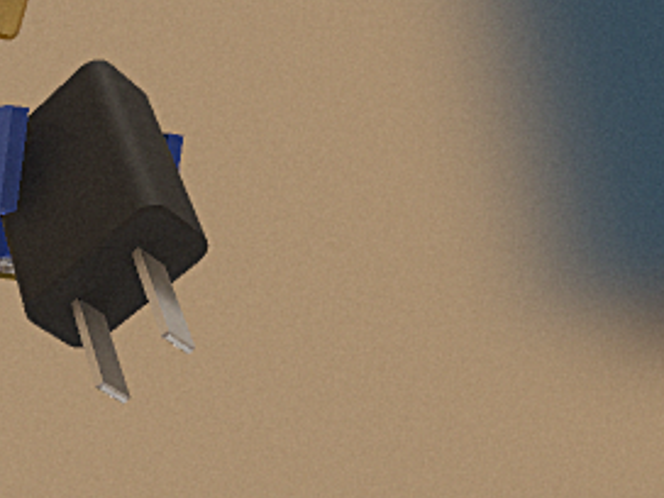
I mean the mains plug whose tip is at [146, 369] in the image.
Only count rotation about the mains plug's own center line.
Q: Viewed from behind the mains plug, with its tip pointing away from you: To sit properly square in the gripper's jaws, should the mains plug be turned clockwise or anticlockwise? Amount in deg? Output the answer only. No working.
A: 28° clockwise
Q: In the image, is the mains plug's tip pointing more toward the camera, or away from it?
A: toward
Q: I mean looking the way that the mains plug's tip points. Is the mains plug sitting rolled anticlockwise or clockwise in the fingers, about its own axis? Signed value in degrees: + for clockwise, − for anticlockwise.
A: -28
